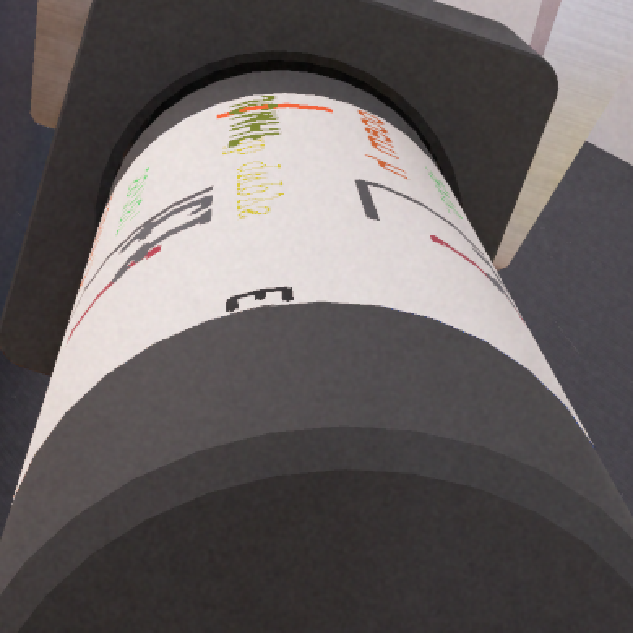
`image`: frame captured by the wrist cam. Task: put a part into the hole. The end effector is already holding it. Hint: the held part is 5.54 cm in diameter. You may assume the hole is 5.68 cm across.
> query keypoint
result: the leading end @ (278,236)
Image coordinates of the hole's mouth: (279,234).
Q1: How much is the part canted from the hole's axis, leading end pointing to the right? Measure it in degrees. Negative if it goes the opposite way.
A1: -4
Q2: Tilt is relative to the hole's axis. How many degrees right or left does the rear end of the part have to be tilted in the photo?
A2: 4° left.
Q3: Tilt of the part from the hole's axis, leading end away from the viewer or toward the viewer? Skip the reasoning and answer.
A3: toward
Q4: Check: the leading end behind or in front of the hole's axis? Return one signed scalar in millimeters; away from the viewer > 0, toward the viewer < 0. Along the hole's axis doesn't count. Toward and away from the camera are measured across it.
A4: -0.4
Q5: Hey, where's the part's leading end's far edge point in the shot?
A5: (262,379)
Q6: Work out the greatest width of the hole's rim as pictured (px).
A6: 348 px
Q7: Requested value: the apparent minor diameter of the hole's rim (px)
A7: 330 px
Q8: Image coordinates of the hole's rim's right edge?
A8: (451,252)
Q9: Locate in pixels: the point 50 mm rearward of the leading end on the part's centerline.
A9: (293,382)
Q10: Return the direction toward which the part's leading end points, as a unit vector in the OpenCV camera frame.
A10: [-0.05, -0.28, 0.96]
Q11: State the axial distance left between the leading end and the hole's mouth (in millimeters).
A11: 2.4 mm
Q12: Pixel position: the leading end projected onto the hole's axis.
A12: (278,238)
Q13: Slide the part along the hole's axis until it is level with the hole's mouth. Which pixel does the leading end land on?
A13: (279,231)
